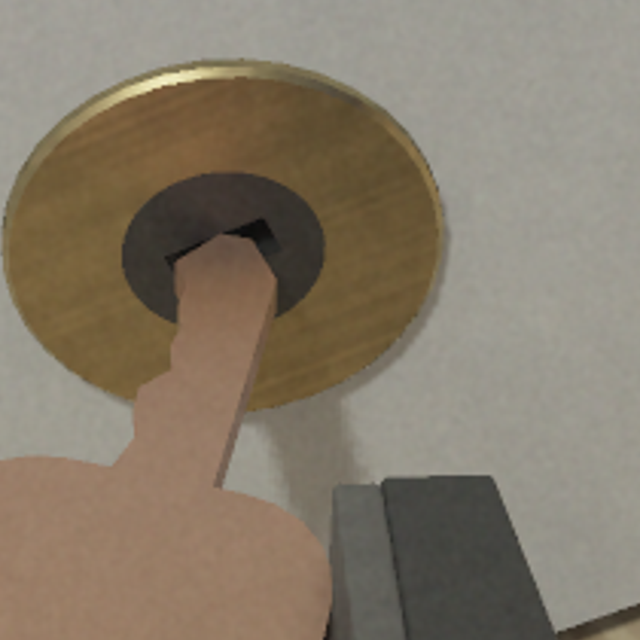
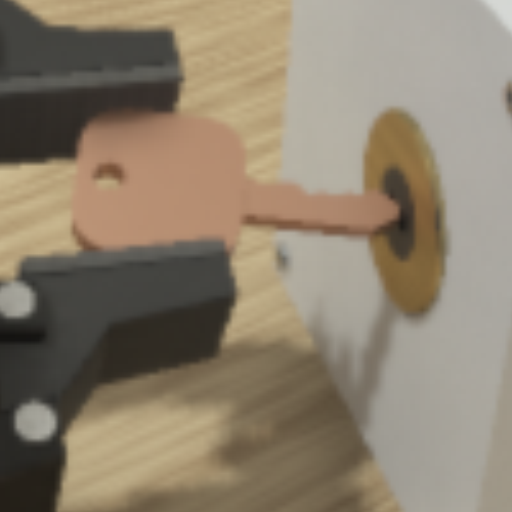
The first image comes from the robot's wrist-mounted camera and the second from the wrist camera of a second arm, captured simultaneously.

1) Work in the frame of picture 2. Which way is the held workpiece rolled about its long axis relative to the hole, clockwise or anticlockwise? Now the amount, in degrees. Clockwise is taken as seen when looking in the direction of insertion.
Clockwise, 26°
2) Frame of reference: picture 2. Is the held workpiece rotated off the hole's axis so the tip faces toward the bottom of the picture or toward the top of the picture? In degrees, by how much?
Down, 13°
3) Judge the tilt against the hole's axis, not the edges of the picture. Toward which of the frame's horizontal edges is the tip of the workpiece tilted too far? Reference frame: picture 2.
Toward the bottom edge
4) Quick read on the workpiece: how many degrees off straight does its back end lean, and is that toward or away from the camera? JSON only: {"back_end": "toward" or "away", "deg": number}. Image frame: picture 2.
{"back_end": "away", "deg": 12}
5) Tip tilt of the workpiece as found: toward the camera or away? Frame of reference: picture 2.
As found, the tip is tilted 12° toward the camera.
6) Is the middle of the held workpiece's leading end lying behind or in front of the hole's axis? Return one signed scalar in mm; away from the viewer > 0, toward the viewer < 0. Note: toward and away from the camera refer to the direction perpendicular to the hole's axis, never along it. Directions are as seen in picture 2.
-0.8
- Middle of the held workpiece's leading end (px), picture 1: (235, 252)
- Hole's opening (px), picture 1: (223, 253)
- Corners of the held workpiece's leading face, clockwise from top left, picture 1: (220, 233), (251, 238), (250, 270), (220, 264)
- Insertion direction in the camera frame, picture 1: [-0.02, -0.51, 0.86]
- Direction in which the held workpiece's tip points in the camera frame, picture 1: [0.28, -0.54, 0.79]
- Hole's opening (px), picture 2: (397, 212)
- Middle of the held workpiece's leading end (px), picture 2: (396, 216)
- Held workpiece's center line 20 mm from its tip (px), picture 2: (238, 198)
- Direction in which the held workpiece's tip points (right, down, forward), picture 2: [0.99, 0.12, -0.01]
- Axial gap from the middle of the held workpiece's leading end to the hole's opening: 0.5 mm
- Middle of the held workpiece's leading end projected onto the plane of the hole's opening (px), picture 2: (400, 215)
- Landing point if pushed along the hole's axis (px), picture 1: (235, 246)
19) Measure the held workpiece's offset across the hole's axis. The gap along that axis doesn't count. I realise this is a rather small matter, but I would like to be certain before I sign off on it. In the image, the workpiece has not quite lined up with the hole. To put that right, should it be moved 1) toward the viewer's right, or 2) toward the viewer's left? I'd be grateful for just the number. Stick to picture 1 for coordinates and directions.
2
